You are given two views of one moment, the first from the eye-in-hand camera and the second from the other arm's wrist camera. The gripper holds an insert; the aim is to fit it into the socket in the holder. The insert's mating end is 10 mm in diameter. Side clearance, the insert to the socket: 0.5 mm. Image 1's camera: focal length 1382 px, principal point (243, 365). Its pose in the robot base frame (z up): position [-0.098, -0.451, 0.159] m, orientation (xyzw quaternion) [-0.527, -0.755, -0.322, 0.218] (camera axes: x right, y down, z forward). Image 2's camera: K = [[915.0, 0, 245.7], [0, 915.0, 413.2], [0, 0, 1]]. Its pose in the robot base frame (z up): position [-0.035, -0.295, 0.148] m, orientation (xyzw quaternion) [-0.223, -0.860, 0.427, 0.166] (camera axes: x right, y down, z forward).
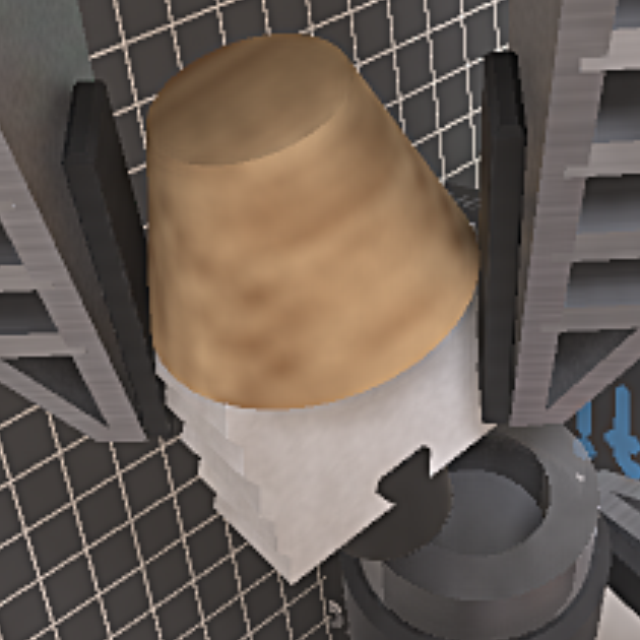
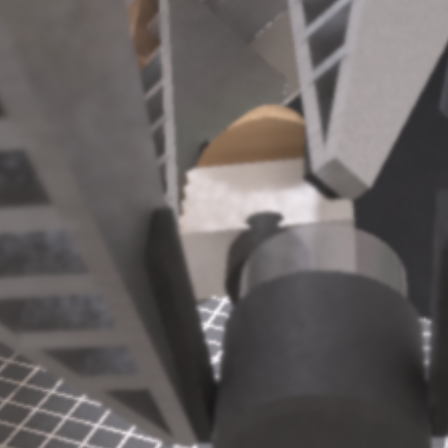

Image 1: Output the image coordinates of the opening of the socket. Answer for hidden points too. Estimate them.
(474, 490)
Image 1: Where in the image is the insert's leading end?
(386, 506)
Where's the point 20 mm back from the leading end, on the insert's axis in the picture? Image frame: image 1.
(320, 312)
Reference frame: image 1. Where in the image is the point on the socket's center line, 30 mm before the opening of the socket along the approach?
(482, 215)
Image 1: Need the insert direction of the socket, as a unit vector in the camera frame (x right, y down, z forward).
[0.12, 0.59, 0.80]
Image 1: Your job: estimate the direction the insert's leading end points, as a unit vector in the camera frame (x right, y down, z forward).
[0.28, 0.68, 0.68]
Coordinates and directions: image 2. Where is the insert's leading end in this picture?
(267, 289)
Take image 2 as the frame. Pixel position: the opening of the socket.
(323, 285)
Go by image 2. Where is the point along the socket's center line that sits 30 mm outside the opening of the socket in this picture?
(325, 117)
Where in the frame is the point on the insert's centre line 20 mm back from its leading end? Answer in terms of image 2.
(270, 201)
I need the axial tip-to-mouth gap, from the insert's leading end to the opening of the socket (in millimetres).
2.1
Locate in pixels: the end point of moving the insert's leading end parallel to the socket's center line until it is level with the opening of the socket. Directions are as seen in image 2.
(266, 302)
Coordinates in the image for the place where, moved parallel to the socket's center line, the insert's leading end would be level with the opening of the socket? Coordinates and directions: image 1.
(387, 520)
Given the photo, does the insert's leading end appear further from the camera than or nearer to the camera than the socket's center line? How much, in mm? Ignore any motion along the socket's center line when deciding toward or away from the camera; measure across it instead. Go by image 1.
2.5 mm nearer
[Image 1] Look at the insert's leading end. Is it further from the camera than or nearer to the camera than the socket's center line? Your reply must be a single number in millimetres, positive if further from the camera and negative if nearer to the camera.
-2.5
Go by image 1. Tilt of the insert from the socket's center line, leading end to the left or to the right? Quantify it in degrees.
9.7° right
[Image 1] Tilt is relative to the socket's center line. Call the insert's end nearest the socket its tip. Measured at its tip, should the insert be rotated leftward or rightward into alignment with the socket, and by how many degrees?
Leftward, 9.7°
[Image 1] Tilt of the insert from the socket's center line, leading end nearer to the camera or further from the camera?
Nearer
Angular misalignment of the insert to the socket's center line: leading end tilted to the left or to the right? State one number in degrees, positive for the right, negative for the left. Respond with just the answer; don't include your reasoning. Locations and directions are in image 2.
1.4
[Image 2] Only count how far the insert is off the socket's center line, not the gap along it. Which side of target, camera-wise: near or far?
Far.
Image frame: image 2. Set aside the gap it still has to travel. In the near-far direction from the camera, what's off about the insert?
It's too far from the camera.
